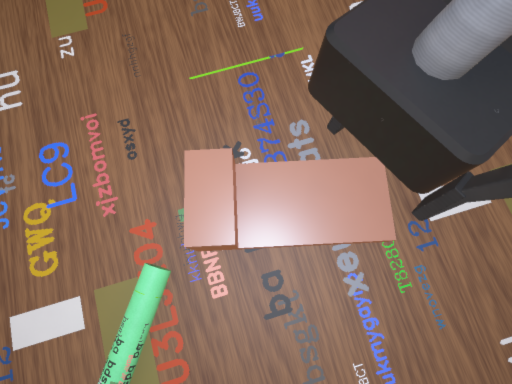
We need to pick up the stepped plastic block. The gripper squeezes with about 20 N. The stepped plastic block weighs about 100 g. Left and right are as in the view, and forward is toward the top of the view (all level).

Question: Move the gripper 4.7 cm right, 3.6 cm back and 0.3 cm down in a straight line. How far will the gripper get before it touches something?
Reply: About 2.7 cm
